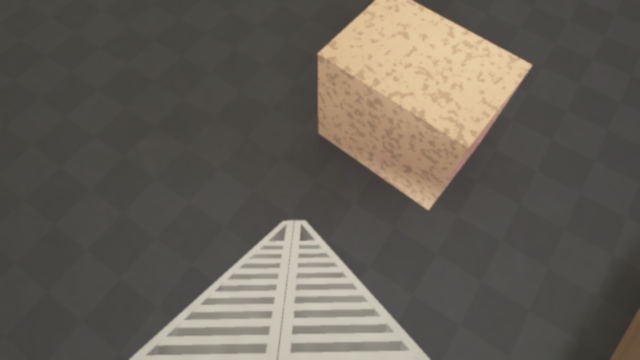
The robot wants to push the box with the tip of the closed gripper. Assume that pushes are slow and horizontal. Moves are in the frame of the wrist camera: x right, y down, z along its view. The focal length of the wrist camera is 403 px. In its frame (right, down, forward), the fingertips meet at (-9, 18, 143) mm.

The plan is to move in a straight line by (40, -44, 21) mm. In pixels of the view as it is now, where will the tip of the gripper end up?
(395, 117)

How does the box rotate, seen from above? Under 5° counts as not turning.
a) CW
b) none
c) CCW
b

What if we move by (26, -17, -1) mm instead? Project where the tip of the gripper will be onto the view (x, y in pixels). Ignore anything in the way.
(366, 183)

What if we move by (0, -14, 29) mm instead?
(299, 189)

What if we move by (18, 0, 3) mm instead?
(345, 229)

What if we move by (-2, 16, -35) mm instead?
(280, 307)
